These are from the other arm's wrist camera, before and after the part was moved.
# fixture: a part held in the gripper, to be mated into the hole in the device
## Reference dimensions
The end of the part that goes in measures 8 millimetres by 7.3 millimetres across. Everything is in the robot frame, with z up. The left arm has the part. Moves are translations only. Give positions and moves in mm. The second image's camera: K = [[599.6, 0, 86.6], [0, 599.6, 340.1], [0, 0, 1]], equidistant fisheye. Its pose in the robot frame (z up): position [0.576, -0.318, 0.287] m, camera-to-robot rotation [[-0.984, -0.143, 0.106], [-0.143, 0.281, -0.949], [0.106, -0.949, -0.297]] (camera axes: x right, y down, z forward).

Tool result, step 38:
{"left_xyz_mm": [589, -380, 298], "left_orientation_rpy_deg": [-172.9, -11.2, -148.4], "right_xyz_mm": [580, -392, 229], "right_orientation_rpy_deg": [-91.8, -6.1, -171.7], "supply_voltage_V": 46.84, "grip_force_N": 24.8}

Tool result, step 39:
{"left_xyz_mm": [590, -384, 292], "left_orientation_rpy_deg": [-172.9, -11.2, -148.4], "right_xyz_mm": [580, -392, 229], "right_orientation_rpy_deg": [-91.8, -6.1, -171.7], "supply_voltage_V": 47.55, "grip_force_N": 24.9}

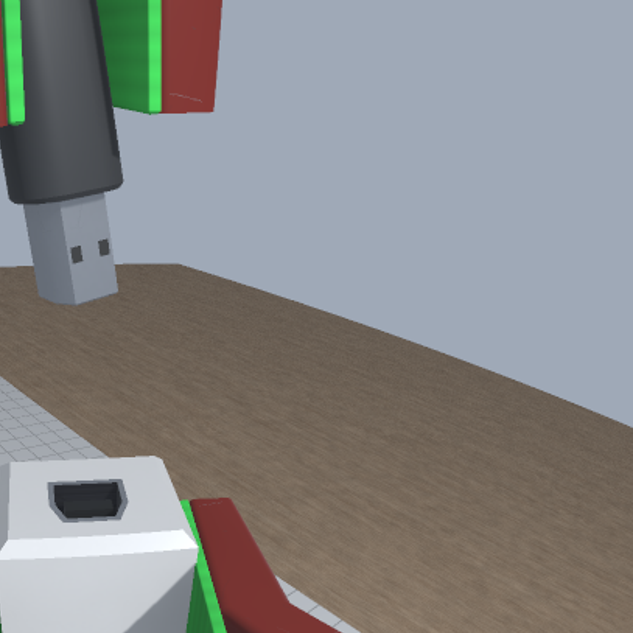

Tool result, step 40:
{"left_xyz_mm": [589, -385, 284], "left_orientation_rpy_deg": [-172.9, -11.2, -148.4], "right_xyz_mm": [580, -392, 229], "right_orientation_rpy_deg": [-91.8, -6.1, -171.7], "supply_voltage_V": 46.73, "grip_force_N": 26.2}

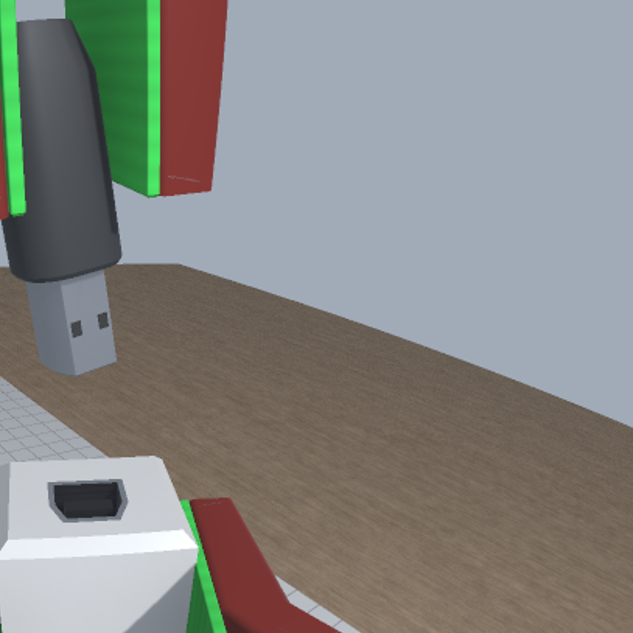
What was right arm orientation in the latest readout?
[-91.8, -6.1, -171.7]
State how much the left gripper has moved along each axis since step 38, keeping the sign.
[0, -5, -14]
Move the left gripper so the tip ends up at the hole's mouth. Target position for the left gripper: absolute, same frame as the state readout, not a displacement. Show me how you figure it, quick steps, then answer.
Now at [589, -385, 284]
Move by [-3, 2, -18]
x: 589 - 3 = 586
y: -385 + 2 = -383
z: 284 - 18 = 266
So: [586, -383, 266]
